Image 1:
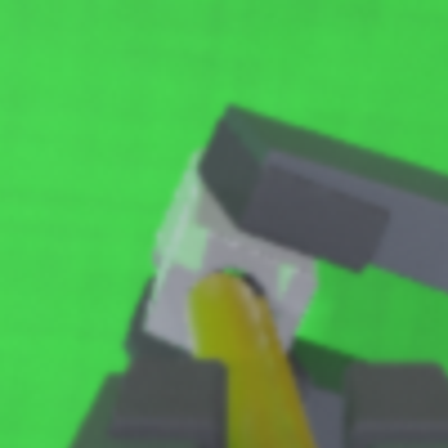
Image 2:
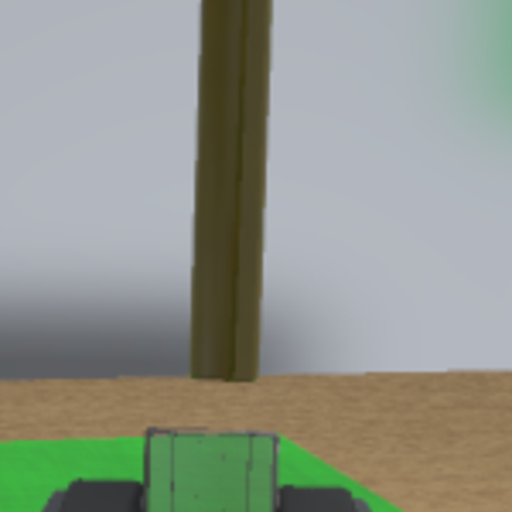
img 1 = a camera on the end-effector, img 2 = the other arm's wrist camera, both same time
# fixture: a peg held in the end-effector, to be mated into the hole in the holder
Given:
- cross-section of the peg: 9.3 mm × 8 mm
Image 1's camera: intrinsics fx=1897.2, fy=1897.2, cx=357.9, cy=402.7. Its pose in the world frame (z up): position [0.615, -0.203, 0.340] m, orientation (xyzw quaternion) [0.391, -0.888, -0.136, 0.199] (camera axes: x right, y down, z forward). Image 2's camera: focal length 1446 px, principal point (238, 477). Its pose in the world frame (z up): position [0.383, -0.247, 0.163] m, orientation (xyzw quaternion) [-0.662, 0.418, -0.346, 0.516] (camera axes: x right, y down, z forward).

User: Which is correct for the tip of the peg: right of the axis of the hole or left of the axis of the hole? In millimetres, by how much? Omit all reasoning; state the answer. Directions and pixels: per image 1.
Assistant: Left, 1.0 mm

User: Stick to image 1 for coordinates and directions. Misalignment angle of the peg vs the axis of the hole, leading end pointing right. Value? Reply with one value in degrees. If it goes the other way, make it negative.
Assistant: -7

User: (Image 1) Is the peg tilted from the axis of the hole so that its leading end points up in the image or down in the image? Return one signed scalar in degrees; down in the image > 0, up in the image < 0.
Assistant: -3

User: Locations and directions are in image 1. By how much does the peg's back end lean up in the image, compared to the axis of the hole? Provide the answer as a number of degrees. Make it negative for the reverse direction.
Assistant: -3

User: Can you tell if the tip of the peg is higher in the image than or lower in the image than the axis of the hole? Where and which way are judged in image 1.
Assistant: Higher

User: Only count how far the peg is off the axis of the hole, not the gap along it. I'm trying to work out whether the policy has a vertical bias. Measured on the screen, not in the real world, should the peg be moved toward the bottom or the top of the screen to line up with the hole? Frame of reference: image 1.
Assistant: Bottom

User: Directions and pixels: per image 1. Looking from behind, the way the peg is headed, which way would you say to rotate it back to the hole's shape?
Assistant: Clockwise.
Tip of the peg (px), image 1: (219, 305)
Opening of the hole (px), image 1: (230, 306)
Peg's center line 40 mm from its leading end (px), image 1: (251, 430)
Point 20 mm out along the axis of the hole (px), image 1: (224, 353)
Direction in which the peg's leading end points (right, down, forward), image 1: [-0.15, -0.35, 0.93]
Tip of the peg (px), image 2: (223, 380)
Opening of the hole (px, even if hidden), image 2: (212, 432)
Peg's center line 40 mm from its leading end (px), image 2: (236, 18)
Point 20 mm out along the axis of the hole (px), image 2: (217, 255)
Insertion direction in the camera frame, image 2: [-0.03, 1.00, -0.01]
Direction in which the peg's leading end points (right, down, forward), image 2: [-0.04, 0.99, 0.11]
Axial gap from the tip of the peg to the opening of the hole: 6.1 mm
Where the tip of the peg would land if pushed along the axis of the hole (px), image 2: (221, 433)
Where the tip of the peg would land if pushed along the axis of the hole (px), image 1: (221, 292)
